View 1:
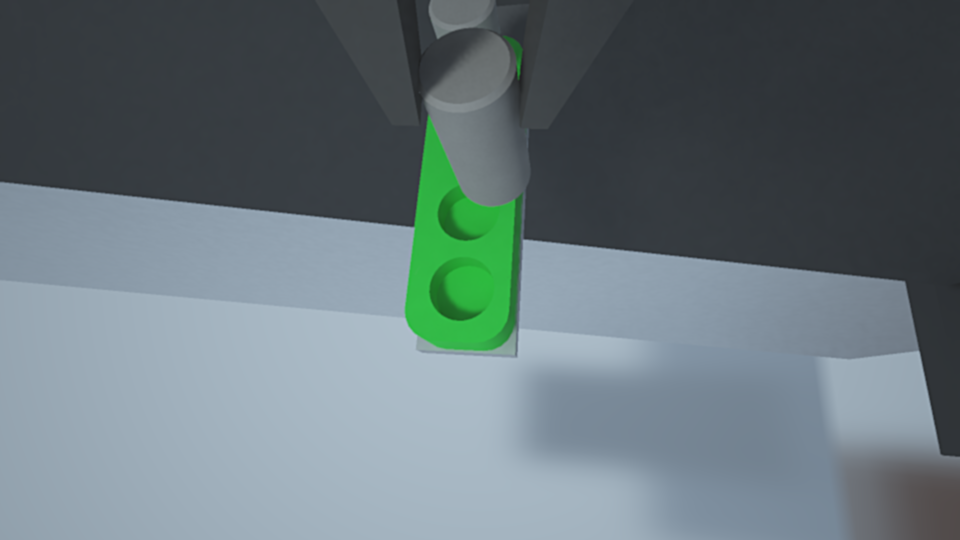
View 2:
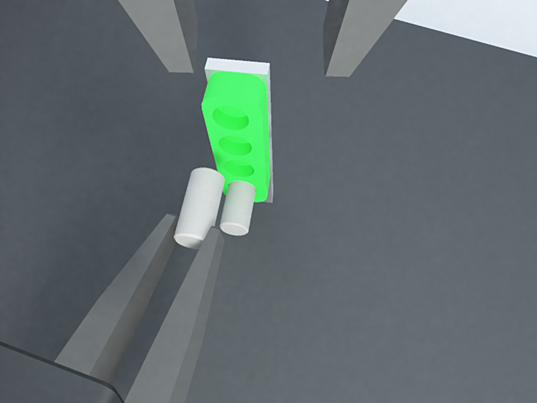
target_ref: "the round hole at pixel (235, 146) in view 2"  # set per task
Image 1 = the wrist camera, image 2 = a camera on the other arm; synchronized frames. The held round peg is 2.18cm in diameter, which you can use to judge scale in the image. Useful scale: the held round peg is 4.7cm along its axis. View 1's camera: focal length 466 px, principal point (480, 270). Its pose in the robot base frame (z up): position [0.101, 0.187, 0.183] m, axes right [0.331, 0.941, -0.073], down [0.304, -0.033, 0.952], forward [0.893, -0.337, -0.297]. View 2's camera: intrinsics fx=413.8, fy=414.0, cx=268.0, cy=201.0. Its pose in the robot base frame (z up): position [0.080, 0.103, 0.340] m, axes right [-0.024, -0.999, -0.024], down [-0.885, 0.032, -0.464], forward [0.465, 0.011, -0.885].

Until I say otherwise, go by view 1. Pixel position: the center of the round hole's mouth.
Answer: (468, 211)
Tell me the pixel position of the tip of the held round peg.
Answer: (494, 175)
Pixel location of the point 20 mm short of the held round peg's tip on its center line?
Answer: (484, 137)
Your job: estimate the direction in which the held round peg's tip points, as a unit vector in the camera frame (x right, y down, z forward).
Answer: [0.17, 0.30, 0.94]
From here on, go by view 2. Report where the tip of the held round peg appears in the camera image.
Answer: (208, 175)
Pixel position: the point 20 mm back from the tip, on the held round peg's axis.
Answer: (201, 203)
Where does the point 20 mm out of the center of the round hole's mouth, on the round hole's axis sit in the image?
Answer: (229, 171)
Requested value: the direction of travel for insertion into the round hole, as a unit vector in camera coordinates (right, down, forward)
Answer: [0.14, -0.88, 0.46]
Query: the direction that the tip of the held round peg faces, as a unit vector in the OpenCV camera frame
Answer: [0.14, -0.88, 0.46]
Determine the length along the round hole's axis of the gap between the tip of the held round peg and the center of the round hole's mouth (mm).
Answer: 25
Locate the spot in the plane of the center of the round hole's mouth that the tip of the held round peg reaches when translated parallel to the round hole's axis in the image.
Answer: (216, 144)
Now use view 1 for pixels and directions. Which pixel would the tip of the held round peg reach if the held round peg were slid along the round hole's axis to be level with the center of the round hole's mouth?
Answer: (504, 210)
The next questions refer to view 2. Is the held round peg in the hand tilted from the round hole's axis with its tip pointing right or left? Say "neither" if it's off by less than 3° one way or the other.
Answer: neither
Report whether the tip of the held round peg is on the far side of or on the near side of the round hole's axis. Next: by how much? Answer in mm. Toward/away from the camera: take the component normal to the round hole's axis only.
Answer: 4 mm to the far side
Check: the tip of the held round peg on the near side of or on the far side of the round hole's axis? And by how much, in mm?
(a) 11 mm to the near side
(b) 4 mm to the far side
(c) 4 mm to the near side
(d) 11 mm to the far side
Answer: b
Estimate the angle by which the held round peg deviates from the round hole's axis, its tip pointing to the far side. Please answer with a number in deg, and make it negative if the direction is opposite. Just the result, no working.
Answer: 0
